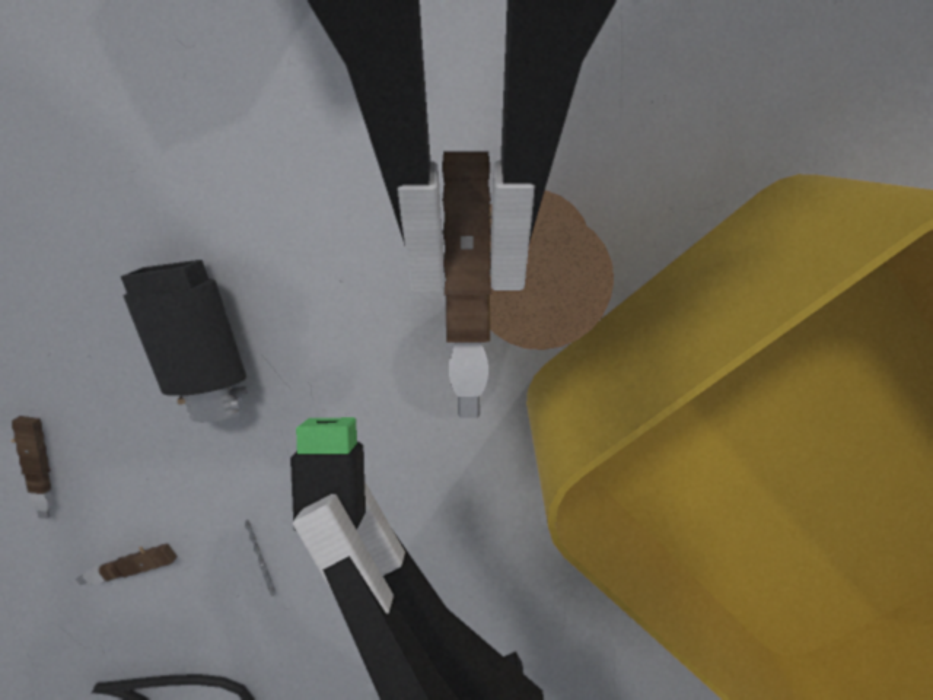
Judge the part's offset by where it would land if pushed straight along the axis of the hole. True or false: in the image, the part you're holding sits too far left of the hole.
False
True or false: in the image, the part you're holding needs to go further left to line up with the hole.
True
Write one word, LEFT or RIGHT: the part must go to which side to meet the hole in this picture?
LEFT
